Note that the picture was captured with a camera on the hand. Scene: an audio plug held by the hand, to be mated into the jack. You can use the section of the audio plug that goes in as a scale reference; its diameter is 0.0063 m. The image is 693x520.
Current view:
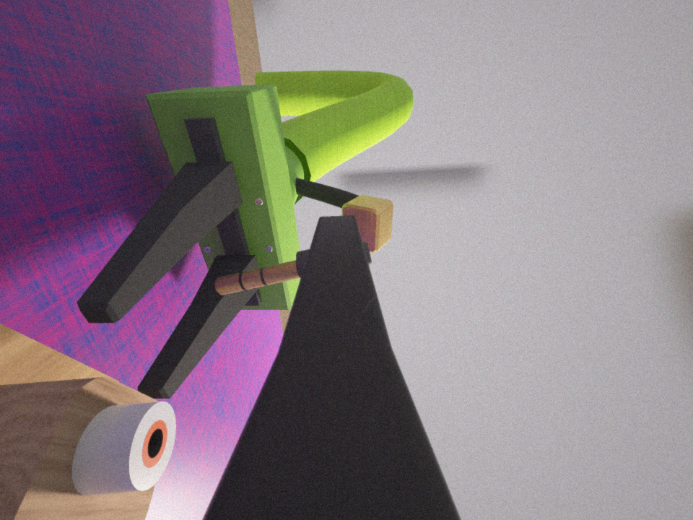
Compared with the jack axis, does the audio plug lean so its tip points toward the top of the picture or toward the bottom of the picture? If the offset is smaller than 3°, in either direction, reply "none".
Down
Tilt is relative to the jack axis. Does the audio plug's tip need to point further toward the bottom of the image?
No
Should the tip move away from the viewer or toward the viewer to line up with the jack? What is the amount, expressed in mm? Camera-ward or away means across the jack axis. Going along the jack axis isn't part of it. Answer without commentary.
Toward, 8 mm
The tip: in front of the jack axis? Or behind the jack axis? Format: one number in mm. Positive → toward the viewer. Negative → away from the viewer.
-8
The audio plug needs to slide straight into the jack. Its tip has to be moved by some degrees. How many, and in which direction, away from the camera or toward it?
8 degrees, toward the camera.
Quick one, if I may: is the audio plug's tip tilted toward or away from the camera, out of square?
Away
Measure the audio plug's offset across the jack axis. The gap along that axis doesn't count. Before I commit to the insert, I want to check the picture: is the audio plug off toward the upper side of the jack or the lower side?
It's off toward the upper side in the picture.
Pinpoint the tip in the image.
(218, 286)
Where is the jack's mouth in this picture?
(155, 443)
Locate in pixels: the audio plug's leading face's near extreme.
(214, 285)
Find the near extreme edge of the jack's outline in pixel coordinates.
(147, 447)
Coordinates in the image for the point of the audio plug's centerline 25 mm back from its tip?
(287, 271)
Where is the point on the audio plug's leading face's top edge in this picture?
(217, 280)
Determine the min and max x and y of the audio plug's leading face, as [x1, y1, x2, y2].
[214, 280, 221, 292]
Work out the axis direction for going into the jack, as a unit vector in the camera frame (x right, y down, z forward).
[-1.00, 0.07, -0.04]
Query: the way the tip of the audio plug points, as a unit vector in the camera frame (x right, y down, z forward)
[-0.97, 0.22, 0.07]
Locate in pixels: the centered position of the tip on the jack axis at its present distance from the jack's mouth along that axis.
(198, 439)
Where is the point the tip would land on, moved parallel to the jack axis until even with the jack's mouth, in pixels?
(184, 289)
